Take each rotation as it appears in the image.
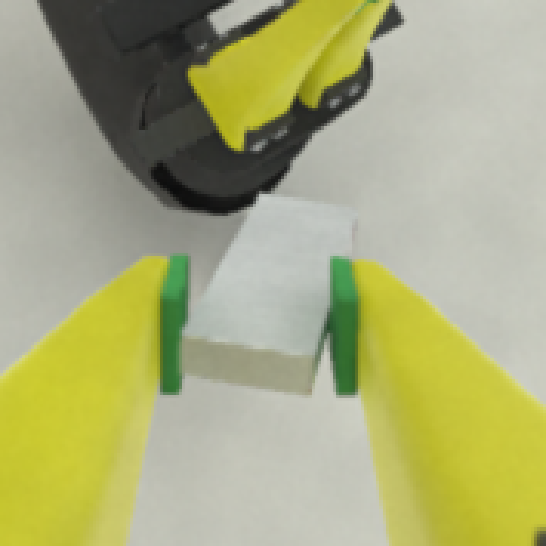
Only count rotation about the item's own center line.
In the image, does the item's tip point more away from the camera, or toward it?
Away
